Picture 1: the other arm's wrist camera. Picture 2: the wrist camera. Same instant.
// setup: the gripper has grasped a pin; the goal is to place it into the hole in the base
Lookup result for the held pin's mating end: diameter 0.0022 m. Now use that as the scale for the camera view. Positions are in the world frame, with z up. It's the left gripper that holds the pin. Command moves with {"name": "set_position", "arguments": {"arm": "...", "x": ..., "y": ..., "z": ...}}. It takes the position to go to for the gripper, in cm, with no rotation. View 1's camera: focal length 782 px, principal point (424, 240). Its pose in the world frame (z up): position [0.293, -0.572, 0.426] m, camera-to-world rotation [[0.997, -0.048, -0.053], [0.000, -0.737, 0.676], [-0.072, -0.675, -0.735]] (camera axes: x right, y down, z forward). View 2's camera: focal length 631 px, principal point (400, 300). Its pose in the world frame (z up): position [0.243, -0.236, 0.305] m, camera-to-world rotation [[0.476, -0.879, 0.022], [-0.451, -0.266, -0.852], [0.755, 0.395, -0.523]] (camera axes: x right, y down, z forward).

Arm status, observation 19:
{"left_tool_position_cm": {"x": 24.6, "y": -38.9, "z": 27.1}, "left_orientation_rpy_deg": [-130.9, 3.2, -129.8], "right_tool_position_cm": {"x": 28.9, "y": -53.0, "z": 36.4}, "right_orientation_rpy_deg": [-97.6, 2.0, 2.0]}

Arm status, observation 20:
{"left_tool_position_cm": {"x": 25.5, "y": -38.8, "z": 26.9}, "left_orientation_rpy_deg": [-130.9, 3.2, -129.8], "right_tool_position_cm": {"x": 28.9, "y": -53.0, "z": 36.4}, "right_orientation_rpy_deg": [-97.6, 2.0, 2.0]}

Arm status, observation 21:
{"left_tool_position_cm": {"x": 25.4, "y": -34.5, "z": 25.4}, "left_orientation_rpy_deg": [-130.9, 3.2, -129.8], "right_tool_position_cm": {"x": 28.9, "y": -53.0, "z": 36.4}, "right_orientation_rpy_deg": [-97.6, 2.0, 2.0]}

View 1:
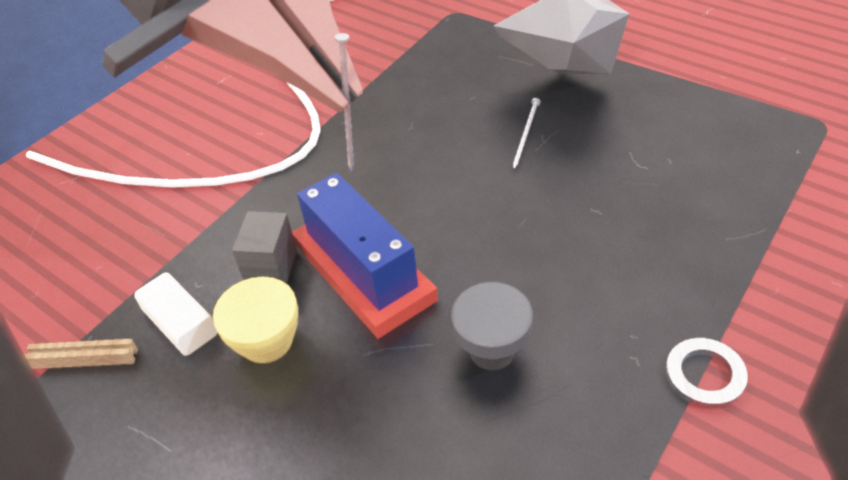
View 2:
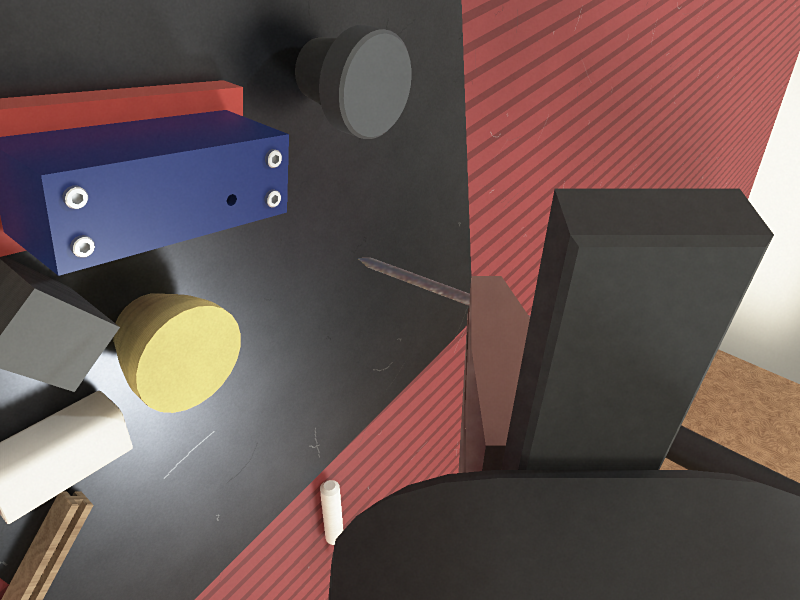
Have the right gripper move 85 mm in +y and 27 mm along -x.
{"name": "set_position", "arguments": {"arm": "right", "x": 26.2, "y": -44.5, "z": 36.4}}
